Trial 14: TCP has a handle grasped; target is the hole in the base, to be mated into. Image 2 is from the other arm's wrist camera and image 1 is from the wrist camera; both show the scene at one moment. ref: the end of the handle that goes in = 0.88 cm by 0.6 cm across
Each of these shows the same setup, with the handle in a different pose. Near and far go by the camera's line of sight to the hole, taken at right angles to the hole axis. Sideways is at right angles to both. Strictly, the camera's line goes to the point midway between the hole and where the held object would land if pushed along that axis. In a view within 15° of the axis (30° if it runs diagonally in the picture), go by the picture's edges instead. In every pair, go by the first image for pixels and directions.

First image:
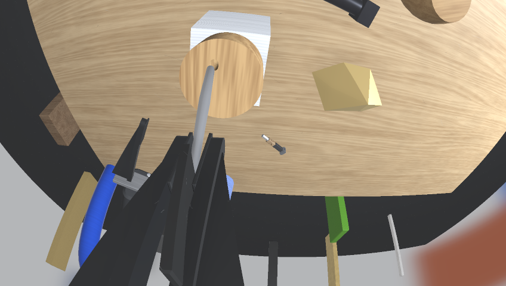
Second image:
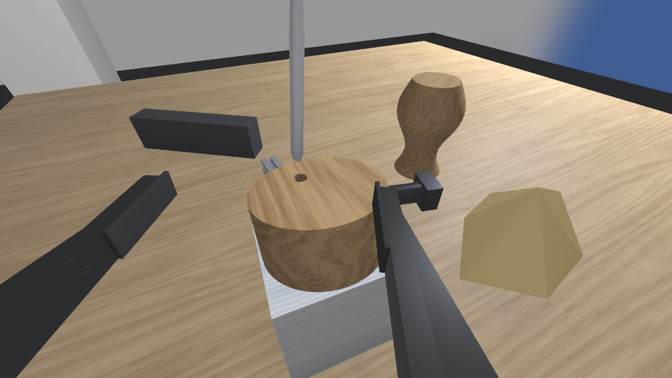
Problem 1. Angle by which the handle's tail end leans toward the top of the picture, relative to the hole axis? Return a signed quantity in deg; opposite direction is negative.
0
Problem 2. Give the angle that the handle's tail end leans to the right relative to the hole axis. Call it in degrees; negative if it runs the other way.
8
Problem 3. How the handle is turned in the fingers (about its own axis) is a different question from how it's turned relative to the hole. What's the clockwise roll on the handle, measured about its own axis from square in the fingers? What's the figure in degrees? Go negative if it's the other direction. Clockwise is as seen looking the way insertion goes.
0
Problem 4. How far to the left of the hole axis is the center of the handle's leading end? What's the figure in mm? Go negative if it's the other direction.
0
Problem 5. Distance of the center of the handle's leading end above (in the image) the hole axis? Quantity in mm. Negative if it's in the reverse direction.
0
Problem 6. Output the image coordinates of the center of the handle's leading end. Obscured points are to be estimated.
(210, 69)
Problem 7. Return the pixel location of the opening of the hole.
(213, 65)

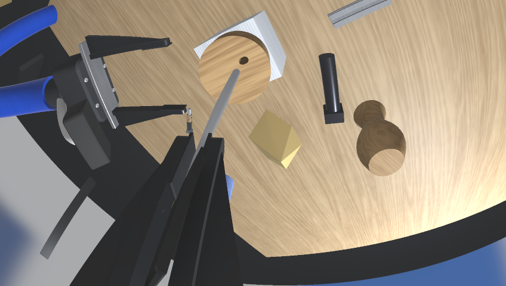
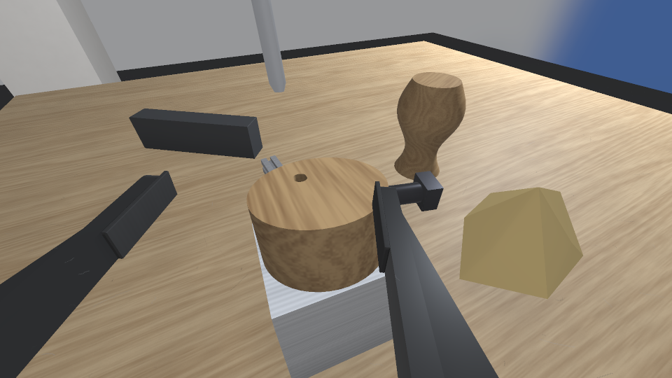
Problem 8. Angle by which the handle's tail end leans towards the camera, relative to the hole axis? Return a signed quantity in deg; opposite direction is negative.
1
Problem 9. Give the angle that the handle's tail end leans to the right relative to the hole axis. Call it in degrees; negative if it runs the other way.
-2
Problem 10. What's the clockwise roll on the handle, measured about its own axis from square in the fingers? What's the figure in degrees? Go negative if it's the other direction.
28
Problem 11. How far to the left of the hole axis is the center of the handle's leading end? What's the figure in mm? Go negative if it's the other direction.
3
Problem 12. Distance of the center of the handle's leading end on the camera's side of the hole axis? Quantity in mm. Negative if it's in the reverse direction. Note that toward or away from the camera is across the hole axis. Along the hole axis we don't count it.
2
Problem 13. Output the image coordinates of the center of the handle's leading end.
(236, 72)
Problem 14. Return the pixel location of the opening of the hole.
(243, 60)

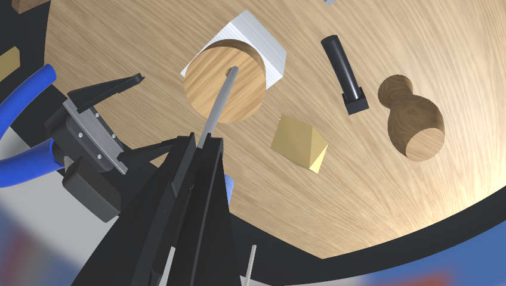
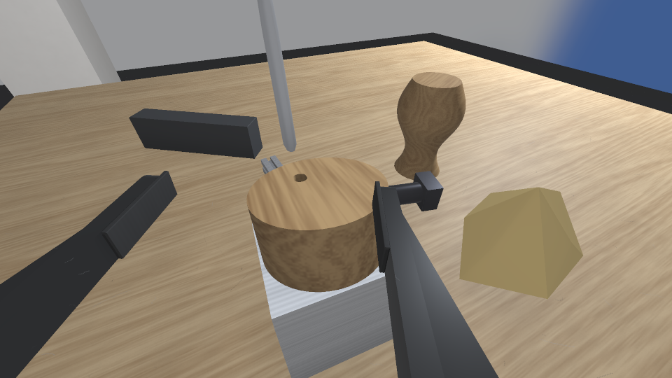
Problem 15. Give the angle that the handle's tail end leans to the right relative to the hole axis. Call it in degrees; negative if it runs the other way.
-1
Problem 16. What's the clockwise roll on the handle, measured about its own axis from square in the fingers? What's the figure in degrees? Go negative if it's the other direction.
23
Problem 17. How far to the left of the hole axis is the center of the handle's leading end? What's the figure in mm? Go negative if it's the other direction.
-3
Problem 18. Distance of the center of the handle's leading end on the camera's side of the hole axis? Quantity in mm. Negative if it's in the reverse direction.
9
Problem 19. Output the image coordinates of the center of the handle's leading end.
(235, 69)
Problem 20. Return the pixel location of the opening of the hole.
(230, 72)

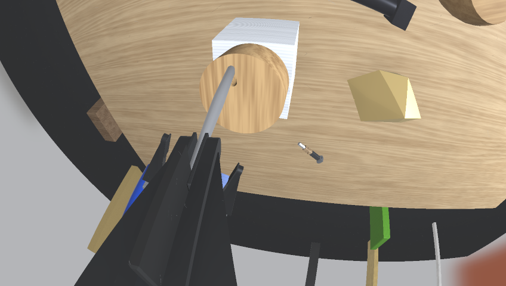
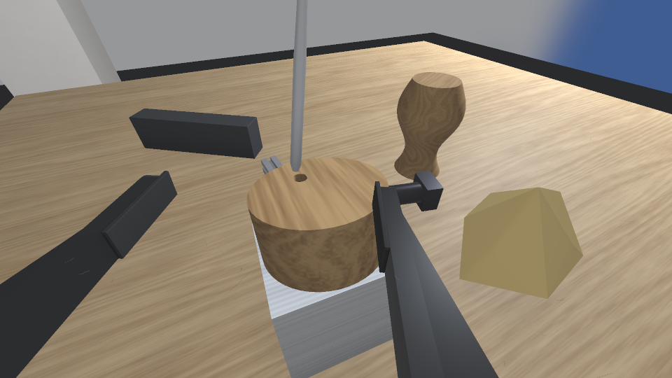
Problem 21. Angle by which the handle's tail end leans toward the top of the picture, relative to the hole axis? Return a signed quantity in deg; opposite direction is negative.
2
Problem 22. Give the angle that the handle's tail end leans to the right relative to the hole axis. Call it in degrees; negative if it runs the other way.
11
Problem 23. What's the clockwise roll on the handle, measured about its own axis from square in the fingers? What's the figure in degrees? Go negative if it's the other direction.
0
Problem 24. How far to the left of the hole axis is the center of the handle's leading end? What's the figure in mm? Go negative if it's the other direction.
0
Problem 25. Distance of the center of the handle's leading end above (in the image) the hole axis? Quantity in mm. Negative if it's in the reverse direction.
10
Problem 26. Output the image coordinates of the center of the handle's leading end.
(231, 69)
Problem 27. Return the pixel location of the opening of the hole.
(232, 80)
